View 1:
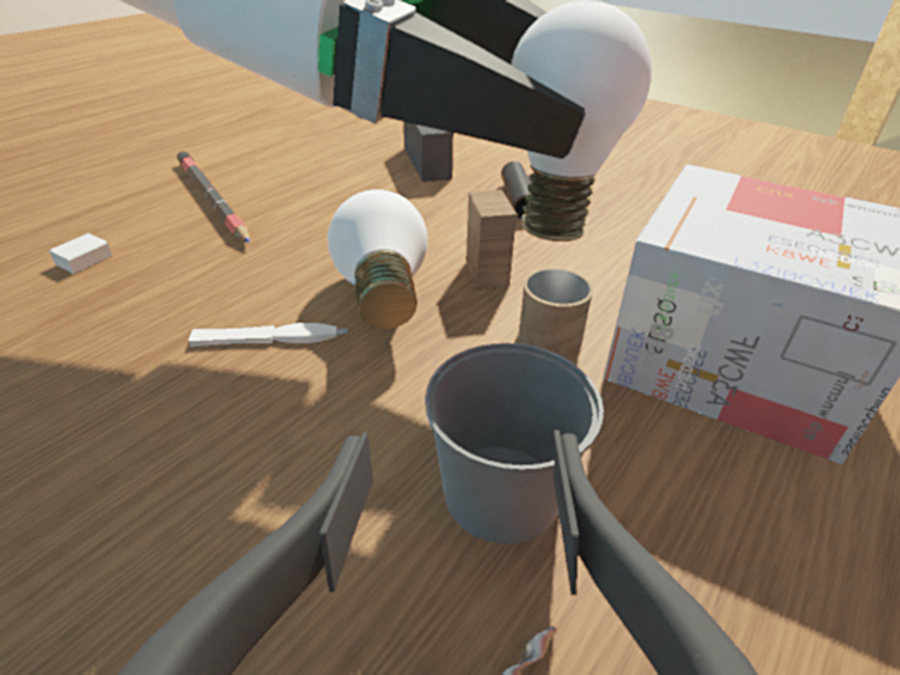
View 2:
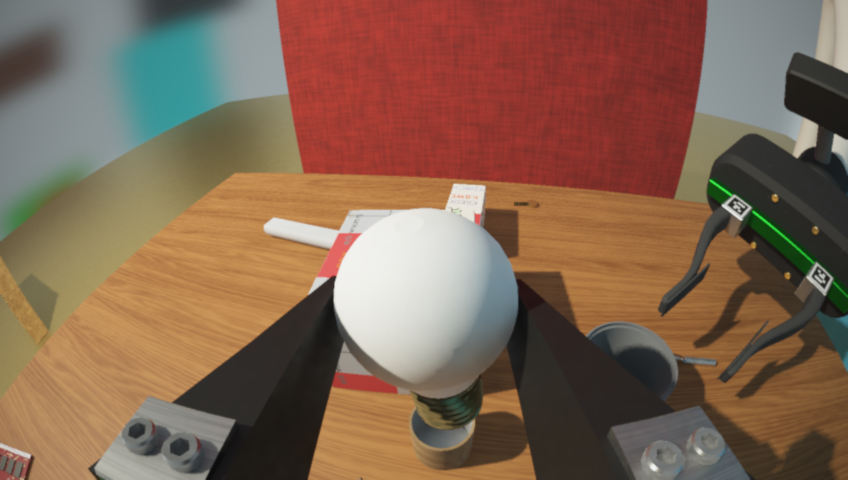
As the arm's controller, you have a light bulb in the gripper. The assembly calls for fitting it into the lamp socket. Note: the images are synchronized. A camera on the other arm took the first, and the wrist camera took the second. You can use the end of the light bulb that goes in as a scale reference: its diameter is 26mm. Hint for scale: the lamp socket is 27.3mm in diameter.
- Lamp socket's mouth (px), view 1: [558, 286]
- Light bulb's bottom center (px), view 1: [552, 230]
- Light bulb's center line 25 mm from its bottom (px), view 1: [563, 168]
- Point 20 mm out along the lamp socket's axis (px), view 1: [564, 245]
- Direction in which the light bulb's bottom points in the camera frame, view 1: [-0.07, 0.84, 0.54]
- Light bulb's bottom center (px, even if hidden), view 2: [449, 401]
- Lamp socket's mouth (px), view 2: [441, 421]
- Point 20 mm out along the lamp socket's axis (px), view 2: [441, 400]
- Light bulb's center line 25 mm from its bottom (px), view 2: [441, 365]
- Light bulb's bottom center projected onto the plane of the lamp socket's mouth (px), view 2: [449, 430]
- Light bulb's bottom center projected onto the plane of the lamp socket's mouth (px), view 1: [544, 286]
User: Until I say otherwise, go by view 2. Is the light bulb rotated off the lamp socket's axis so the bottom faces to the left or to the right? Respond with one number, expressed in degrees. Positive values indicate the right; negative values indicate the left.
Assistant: 7
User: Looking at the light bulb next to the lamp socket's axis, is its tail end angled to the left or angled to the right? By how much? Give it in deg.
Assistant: 7° left
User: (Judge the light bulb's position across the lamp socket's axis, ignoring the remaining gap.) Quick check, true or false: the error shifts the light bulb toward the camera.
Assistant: True
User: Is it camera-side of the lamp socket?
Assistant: Yes.
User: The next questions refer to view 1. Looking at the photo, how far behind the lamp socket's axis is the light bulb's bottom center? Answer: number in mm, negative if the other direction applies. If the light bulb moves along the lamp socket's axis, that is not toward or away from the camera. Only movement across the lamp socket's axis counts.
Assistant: -2.0
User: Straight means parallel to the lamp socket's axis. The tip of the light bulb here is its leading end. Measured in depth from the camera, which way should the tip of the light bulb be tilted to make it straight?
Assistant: Away from the camera
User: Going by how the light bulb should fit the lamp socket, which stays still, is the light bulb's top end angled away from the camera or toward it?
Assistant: The top end is angled 7 degrees away from the camera.
